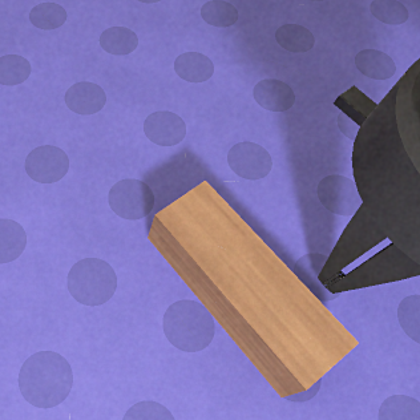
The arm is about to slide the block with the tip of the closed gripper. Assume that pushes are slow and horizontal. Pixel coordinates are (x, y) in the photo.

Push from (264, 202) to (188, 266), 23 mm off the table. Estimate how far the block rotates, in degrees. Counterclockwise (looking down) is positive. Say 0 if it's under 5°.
34
